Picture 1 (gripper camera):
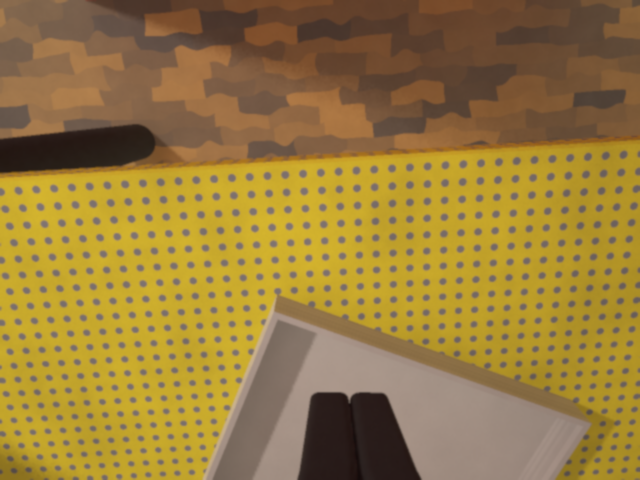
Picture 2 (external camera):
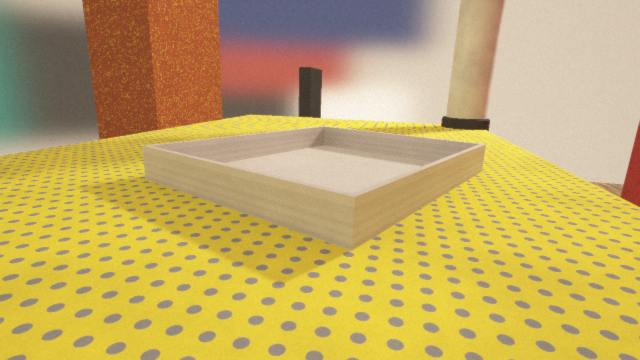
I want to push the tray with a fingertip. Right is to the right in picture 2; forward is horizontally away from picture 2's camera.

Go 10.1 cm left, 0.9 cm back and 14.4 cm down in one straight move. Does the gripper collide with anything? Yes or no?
No
